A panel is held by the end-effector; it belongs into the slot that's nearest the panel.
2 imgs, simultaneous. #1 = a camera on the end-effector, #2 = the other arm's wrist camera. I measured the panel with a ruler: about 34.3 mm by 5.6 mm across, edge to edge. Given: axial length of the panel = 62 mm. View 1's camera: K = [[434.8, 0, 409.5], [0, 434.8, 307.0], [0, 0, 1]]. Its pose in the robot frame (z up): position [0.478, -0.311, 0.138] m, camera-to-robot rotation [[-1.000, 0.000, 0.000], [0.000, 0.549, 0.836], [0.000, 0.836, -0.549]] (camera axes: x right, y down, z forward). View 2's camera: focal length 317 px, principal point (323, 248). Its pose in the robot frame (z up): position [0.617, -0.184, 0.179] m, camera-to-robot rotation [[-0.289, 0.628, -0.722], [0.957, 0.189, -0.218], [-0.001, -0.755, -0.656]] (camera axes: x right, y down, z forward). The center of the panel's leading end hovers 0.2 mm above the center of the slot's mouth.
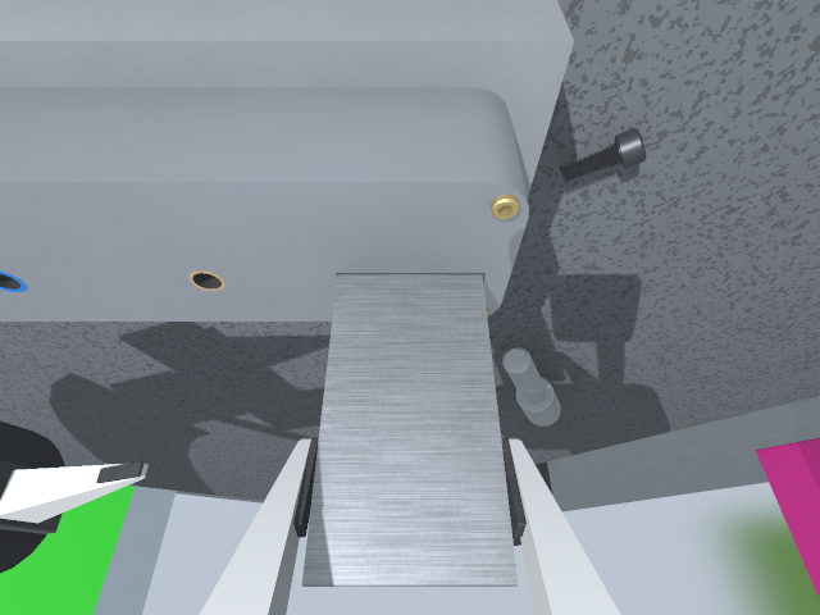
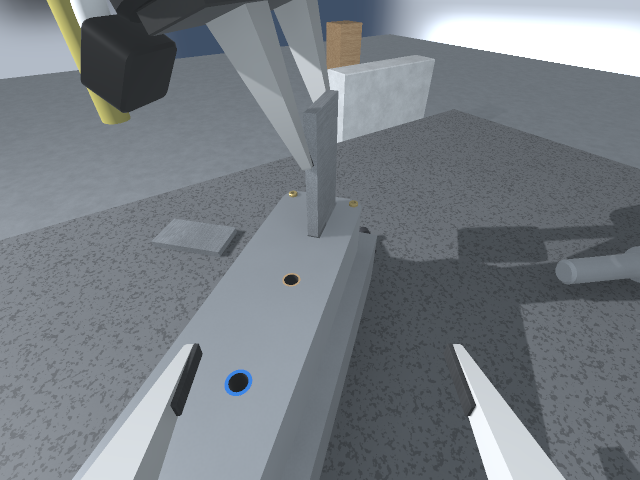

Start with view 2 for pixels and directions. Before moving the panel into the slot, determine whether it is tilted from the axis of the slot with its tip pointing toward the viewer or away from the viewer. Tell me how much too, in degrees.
0°

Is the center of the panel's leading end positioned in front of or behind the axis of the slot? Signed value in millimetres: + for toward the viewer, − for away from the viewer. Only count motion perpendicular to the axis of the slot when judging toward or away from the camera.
0.1
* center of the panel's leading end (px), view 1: (409, 281)
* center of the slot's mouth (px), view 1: (410, 281)
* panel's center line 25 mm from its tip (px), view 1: (409, 376)
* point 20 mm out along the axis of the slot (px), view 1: (410, 354)
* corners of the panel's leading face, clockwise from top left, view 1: (337, 273), (482, 273), (479, 287), (340, 287)
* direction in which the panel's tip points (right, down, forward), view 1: [0.00, -0.84, 0.55]
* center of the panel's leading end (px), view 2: (322, 218)
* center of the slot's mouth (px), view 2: (323, 218)
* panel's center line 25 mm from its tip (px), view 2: (322, 178)
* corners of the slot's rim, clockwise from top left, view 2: (326, 200), (337, 202), (319, 238), (307, 235)
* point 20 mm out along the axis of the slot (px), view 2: (323, 186)
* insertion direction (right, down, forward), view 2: [0.00, 0.75, 0.66]
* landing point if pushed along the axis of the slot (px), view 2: (322, 218)
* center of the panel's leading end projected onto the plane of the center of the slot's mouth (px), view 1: (409, 280)

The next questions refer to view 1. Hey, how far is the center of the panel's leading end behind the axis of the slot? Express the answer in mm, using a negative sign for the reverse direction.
-0.3
